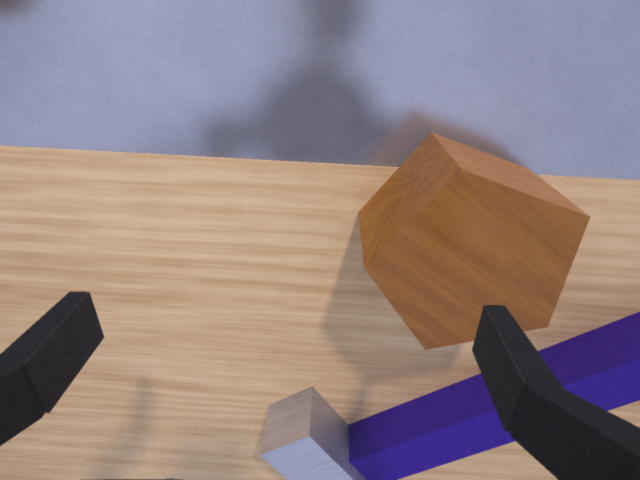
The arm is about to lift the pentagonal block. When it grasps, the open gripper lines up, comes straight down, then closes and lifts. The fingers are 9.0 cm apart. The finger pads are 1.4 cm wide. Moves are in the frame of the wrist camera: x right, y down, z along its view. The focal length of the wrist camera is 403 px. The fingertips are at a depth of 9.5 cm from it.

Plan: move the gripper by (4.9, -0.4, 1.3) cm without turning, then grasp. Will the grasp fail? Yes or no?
Yes
